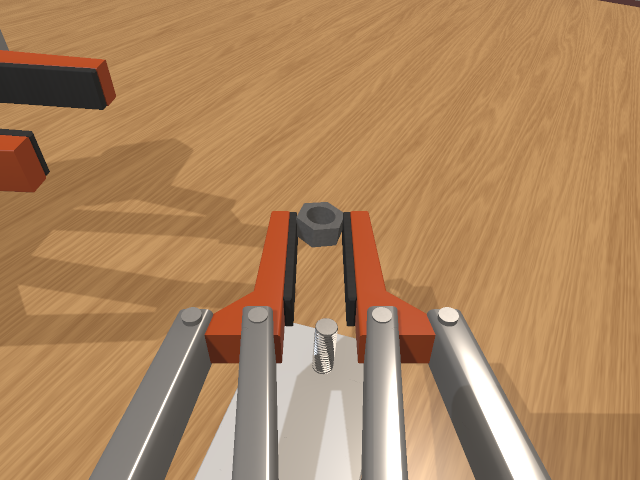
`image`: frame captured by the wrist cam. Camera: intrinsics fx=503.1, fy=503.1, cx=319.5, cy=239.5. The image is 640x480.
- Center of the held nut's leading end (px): (318, 233)
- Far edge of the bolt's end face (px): (327, 317)
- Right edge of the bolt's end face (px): (337, 327)
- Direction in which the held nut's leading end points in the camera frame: [-0.10, 0.77, 0.64]
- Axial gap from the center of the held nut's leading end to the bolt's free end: 36 mm
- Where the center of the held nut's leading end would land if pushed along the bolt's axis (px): (312, 314)
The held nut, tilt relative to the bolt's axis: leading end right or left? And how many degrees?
Left, 3°
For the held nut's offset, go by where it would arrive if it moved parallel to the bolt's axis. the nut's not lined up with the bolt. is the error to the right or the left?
to the left
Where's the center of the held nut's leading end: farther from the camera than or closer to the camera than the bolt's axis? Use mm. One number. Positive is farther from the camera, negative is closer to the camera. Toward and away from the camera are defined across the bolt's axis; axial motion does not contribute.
+5
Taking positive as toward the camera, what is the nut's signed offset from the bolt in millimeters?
-5 mm
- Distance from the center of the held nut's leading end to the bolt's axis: 7 mm
